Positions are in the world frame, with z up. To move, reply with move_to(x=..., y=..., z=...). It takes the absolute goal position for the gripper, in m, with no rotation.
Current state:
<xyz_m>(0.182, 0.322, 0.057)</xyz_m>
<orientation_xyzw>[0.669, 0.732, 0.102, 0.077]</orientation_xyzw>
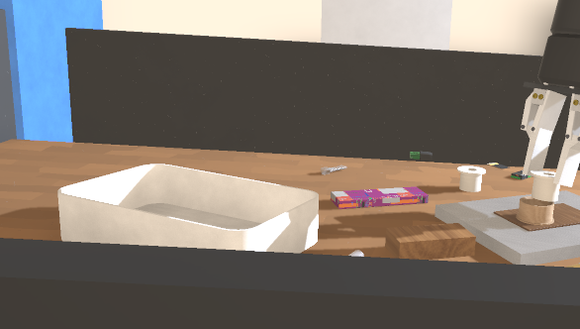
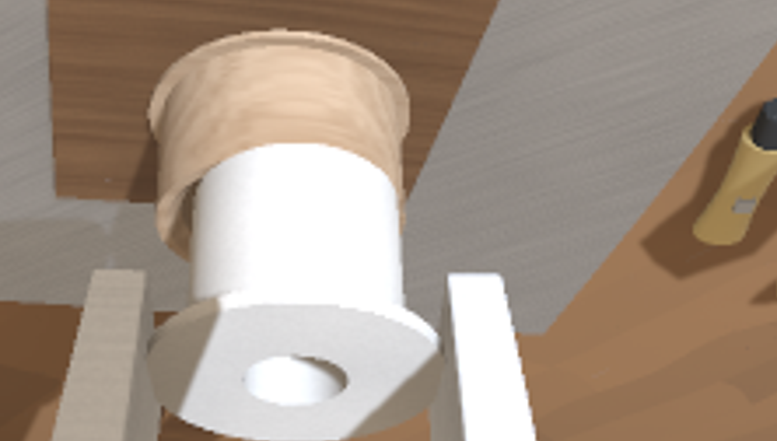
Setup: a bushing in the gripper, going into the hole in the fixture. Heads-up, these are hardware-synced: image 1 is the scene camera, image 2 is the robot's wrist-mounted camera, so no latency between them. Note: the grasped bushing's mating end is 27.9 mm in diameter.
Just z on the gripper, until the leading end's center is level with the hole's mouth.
move_to(x=0.182, y=0.322, z=0.054)

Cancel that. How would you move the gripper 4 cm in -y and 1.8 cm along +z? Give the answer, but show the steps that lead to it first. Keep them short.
Now at (0.182, 0.322, 0.057)
Move by (0.000, -0.040, 0.018)
x: 0.182 + 0.000 = 0.182
y: 0.322 - 0.040 = 0.282
z: 0.057 + 0.018 = 0.075
Answer: move_to(x=0.182, y=0.282, z=0.075)
